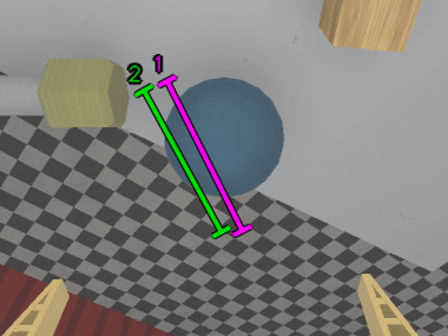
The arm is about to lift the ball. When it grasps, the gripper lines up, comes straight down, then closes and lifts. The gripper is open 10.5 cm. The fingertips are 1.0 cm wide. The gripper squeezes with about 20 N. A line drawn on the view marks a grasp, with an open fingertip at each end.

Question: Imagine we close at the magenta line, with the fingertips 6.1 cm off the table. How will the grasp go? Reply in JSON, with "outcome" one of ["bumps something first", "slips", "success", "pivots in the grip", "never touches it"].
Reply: {"outcome": "slips"}
